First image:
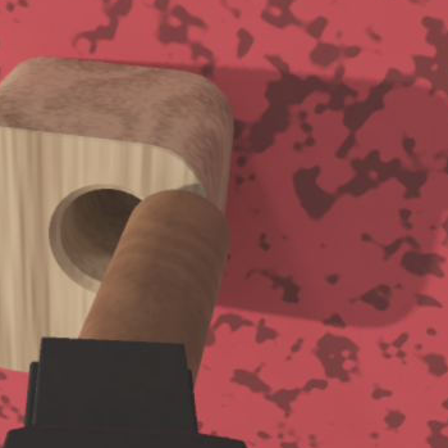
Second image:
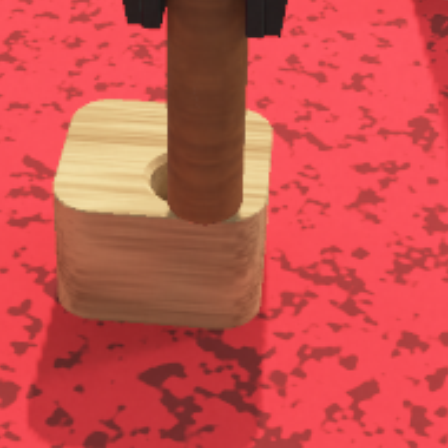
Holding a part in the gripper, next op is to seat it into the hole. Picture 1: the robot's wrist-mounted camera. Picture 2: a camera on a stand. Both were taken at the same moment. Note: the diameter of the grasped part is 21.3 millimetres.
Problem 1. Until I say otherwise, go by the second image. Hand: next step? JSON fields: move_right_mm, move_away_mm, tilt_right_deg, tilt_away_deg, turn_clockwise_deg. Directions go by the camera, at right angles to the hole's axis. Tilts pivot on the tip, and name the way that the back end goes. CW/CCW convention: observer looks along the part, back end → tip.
{"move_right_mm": -4.5, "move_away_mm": 15.3, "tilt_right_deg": 0, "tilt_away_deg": 1, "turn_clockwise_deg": 0}
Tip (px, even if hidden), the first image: [179, 233]
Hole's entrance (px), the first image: [110, 242]
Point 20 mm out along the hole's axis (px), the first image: [86, 292]
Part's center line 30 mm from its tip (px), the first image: [152, 314]
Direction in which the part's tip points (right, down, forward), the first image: [0.23, -0.59, 0.77]
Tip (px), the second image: [204, 204]
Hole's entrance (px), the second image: [189, 176]
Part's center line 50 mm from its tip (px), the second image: [207, 55]
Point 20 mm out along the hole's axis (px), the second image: [190, 120]
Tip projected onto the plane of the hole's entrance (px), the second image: [204, 209]
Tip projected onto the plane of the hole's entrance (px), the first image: [181, 228]
